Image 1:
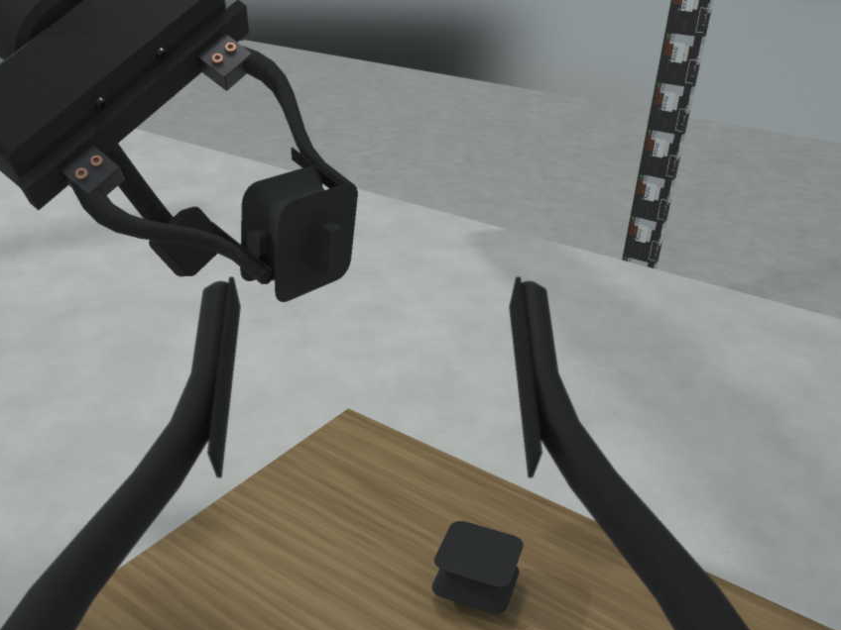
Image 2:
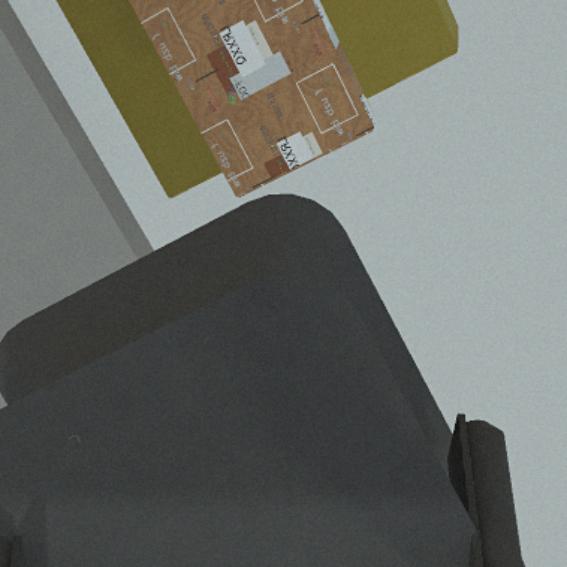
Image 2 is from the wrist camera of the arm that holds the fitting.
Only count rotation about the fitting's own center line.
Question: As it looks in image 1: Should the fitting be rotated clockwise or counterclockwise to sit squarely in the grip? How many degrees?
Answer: 29 degrees counterclockwise
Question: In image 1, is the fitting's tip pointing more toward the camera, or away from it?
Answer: Toward
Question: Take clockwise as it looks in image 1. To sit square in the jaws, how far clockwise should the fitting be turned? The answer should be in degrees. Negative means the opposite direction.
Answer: -29
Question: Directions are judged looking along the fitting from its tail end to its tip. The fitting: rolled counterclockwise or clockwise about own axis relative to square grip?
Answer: Counterclockwise
